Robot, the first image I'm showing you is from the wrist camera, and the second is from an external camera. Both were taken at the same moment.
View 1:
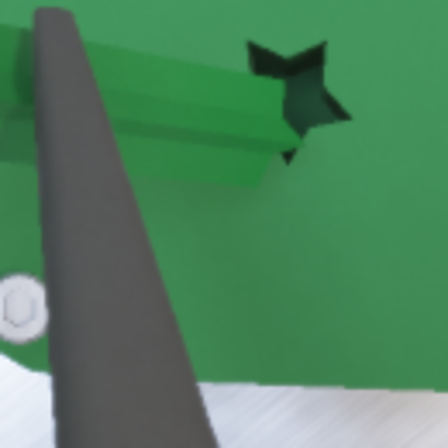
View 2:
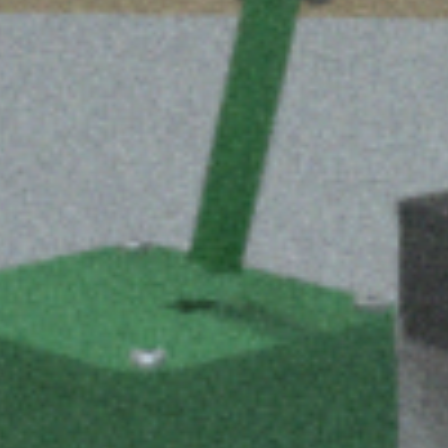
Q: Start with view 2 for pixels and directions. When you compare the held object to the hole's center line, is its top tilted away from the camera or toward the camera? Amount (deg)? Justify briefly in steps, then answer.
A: If it were straight, the held object would be seen about 76° from end-on
It's seen about 60° from end-on
Its top leans 76 - 60 = 16° toward the camera, so its bottom points away from the camera
Answer: 16° toward
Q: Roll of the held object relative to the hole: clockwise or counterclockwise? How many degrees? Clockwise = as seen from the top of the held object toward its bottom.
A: 2° counterclockwise
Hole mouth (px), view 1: (287, 96)
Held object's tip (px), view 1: (256, 129)
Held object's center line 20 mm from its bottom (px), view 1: (154, 113)
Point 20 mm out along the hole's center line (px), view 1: (283, 82)
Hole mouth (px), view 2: (192, 305)
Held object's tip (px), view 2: (215, 264)
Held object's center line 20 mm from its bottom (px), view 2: (239, 155)
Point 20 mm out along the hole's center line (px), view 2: (187, 183)
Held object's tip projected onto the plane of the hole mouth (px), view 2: (217, 305)
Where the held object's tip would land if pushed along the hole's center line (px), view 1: (258, 132)
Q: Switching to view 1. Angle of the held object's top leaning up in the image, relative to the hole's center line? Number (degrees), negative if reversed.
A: +1
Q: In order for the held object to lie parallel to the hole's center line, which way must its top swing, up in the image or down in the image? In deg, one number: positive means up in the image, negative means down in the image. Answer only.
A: -1
